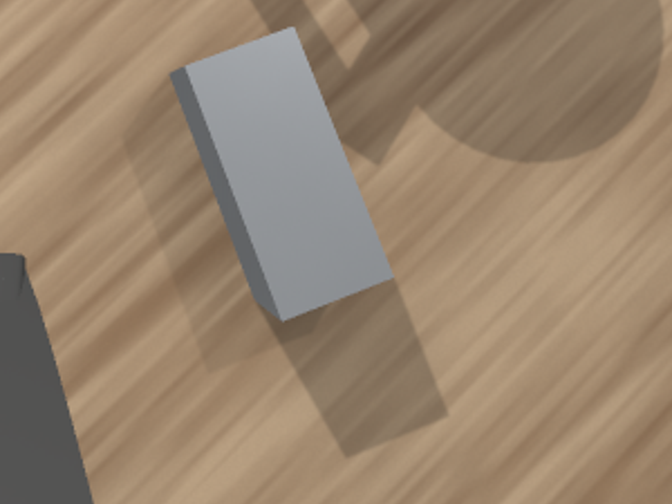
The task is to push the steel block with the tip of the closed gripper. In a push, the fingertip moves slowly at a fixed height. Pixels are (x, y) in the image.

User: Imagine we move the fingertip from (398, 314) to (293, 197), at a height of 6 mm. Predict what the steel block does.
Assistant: It slides along with almost no turn.
